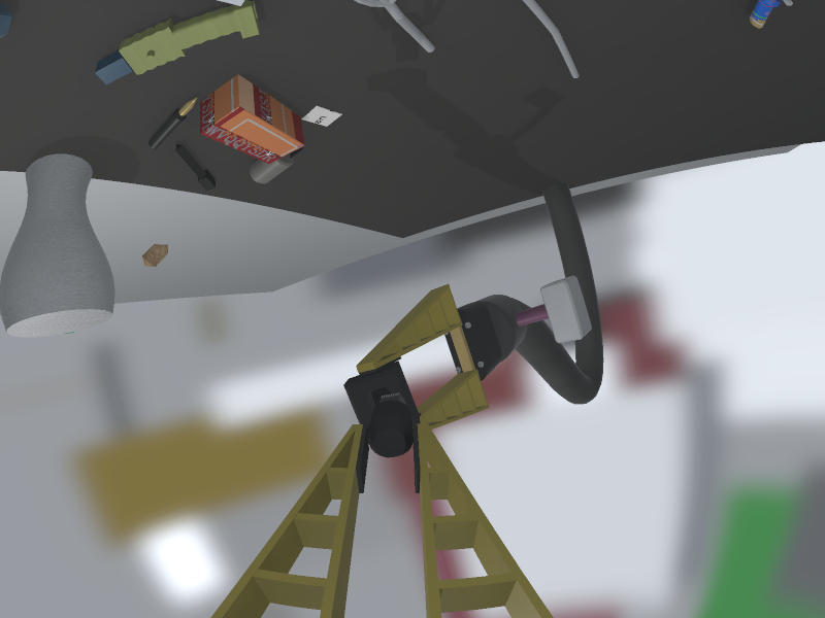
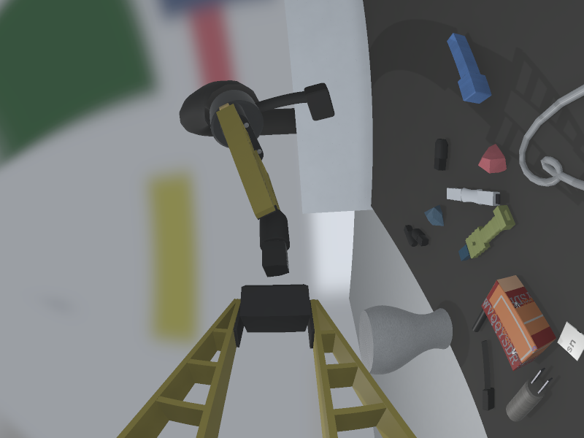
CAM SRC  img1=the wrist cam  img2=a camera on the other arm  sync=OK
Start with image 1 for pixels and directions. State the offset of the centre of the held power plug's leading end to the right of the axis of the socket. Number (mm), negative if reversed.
6
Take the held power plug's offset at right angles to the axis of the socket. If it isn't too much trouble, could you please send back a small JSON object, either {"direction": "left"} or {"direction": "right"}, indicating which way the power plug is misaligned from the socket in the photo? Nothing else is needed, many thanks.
{"direction": "right"}
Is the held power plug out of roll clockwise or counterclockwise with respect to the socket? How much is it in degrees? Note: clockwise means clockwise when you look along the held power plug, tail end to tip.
clockwise, 9 degrees
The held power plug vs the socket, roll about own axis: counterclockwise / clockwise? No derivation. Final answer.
clockwise
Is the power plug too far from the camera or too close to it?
Too close to the camera, by 2 mm.
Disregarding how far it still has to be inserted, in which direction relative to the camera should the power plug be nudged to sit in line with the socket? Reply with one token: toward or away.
away
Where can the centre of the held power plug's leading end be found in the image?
(392, 406)
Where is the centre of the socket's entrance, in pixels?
(381, 402)
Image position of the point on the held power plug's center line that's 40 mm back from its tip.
(389, 440)
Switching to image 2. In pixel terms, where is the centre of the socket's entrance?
(279, 294)
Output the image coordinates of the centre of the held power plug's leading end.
(276, 270)
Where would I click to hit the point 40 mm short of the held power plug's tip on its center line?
(273, 217)
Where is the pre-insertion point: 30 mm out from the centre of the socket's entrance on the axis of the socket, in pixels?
(278, 250)
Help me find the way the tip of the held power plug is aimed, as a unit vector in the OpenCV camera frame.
[0.08, 0.76, -0.64]
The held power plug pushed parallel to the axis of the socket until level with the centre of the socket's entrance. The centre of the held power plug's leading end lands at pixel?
(276, 289)
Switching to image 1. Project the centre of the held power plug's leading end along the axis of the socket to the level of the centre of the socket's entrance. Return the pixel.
(393, 400)
